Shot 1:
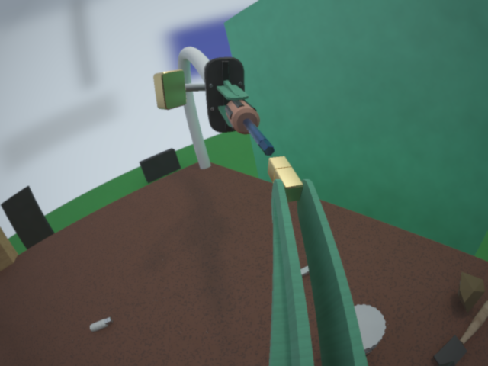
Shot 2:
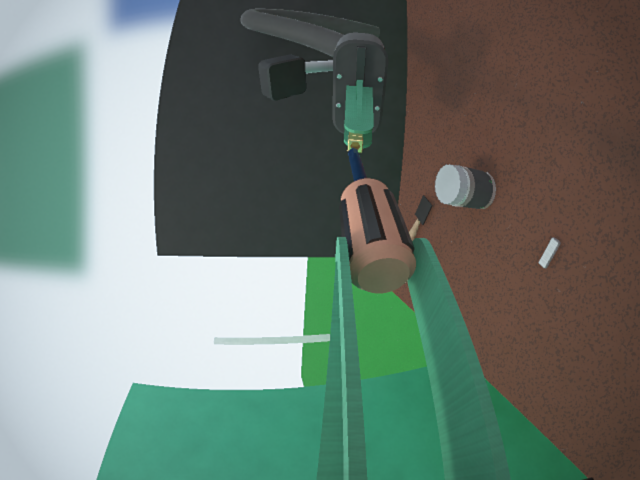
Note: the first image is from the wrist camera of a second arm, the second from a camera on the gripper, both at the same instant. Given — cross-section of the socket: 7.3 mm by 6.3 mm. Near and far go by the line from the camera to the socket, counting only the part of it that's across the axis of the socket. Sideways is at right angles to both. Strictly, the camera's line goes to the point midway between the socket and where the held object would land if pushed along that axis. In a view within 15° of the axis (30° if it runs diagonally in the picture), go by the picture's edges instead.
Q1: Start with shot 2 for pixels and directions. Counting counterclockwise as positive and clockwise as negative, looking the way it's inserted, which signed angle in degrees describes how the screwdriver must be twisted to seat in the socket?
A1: 20°
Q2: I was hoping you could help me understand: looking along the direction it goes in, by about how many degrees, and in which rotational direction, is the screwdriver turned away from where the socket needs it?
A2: 20° clockwise
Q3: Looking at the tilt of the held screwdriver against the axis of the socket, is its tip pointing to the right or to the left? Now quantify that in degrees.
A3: 7° left
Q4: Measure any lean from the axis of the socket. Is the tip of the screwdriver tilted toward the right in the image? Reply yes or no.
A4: no
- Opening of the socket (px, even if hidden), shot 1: (276, 164)
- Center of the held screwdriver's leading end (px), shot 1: (269, 151)
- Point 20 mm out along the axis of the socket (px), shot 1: (264, 145)
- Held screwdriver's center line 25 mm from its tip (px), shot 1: (257, 135)
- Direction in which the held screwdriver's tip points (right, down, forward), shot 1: [0.21, 0.54, -0.81]
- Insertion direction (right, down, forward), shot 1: [0.22, 0.64, -0.74]
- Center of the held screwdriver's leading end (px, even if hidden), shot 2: (353, 152)
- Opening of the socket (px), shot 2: (355, 146)
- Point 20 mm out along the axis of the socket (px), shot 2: (355, 156)
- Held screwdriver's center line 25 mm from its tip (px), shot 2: (357, 168)
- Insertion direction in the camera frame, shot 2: [0.12, -0.64, 0.76]
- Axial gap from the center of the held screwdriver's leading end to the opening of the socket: 11.7 mm
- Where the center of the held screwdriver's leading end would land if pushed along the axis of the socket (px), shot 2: (353, 146)
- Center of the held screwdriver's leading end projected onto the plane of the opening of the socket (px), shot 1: (276, 162)
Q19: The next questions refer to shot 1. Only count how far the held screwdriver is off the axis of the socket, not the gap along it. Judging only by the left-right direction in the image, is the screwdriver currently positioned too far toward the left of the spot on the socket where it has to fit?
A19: No
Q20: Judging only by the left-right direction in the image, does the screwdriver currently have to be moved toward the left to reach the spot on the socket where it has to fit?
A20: Yes
